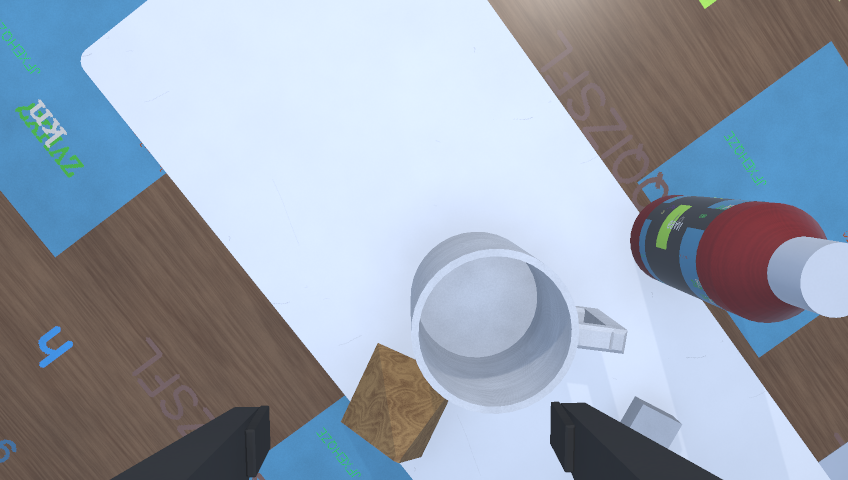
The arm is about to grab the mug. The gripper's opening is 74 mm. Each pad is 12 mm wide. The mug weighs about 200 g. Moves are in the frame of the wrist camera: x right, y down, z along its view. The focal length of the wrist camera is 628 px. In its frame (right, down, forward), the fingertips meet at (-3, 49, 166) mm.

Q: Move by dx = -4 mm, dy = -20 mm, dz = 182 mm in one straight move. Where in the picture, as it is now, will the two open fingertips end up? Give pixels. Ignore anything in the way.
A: (343, 293) and (476, 292)

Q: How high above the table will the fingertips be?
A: 24 mm

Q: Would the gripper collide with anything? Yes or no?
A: No

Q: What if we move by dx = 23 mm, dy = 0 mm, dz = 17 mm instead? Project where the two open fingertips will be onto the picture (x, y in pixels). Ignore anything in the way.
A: (362, 408) and (615, 405)

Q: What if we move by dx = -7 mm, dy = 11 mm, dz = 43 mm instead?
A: (281, 420) and (503, 417)
